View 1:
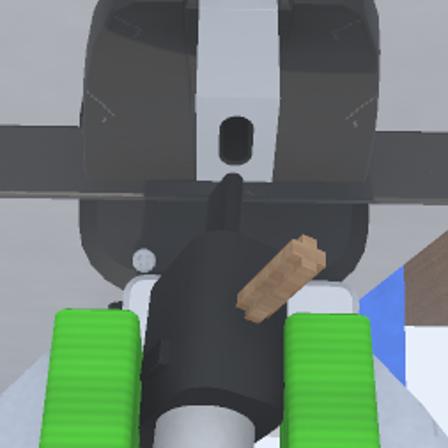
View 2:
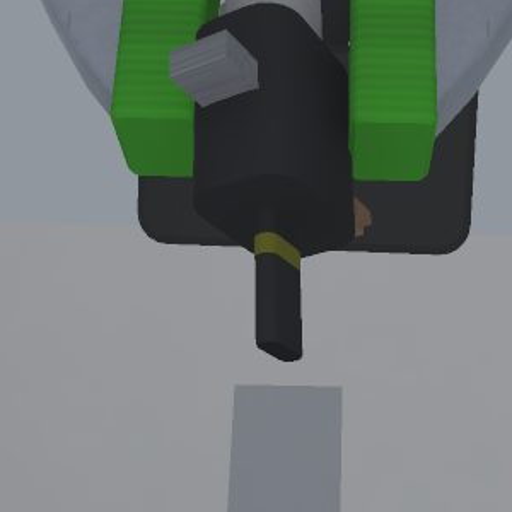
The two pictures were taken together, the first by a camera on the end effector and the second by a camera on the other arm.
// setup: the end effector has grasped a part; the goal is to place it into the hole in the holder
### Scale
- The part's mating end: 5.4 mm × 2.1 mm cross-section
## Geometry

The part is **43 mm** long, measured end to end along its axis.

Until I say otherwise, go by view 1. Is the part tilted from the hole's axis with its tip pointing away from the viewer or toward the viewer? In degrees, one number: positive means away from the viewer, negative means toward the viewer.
-1
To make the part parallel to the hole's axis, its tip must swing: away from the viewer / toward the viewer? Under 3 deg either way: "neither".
neither
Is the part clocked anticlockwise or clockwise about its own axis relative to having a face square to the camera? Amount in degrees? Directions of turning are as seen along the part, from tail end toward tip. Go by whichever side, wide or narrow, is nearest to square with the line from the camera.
26 deg clockwise
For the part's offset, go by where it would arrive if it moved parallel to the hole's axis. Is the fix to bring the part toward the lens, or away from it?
Toward the lens, 3 mm.
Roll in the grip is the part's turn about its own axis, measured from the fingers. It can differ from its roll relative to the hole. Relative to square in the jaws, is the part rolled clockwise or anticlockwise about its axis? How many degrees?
27 deg clockwise
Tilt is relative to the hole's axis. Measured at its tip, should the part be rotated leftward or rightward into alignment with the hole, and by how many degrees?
Leftward, 3°
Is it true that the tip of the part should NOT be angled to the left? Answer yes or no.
no
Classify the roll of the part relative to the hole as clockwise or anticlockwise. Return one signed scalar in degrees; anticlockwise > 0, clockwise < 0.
-27
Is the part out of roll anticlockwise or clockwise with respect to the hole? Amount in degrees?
27 deg clockwise
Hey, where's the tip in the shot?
(225, 188)
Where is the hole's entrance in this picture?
(236, 141)
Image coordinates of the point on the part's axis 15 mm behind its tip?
(215, 309)
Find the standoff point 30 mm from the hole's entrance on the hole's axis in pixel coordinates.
(234, 396)
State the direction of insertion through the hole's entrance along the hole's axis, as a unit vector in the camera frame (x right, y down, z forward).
[0.02, -0.88, 0.48]
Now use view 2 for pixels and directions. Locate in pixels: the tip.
(279, 351)
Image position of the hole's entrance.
(290, 408)
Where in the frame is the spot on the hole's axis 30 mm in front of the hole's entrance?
(302, 97)
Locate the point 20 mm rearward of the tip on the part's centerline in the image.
(275, 135)
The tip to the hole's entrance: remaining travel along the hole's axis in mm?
4 mm
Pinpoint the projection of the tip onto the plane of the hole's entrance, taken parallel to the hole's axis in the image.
(277, 398)
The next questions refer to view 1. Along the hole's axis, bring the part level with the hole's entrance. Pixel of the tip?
(226, 160)
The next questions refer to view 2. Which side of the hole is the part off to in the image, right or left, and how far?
Left, 1 mm
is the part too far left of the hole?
yes
